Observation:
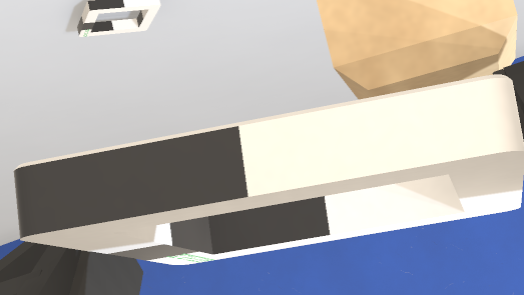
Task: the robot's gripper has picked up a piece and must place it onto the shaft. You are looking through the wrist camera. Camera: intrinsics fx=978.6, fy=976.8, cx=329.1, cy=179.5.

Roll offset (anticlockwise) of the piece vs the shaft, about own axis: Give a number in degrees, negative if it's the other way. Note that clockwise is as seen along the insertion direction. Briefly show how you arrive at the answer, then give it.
Across its leading end, its midline runs from (105, 196) to (511, 123)
Matched to the shaft, that would run from (105, 196) to (511, 123)
So it's rolled about 0°
Final answer: 0
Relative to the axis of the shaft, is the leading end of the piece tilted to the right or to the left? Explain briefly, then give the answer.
Leading end at (301, 161)
10 mm back along its center line: (320, 288)
If it were straight, that would be at (332, 286)
The difference has a component of 11.7 px to the left
At about 13.05 px/mm, that's 11.7 / 13.05 = 0.9 mm
Its rear end leans asin(0.9 / 10) = 5° that way, so its leading end points to the right
Final answer: right
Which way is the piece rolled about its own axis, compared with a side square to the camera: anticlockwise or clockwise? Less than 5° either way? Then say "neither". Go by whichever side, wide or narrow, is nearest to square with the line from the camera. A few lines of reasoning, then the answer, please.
Across its leading end, its midline runs from (105, 196) to (511, 123)
Square to the camera, that would run from (93, 191) to (507, 131)
So it's rolled about 11° anticlockwise
Final answer: anticlockwise
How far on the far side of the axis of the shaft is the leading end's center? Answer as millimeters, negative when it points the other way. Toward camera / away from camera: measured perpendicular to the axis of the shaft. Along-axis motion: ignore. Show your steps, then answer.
Leading end at (301, 161), shaft at (437, 85)
Gap along the axis ≈ 4.2 mm
Pushed straight on, it lands at (289, 109)
Its miss has a component of 13.4 px nearer to the camera
Scale that way ≈ 2.69 px/mm
Offset = 13.4 / 2.69 = 5.0 mm
Final answer: -5.0
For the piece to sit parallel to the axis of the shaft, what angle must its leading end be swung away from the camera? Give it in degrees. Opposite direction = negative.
-2
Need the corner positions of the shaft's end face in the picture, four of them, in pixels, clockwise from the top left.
(368, 90), (498, 53), (499, 81), (384, 113)
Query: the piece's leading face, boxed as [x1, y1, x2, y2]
[3, 69, 511, 217]
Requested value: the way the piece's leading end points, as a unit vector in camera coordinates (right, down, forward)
[-0.15, -0.98, 0.17]
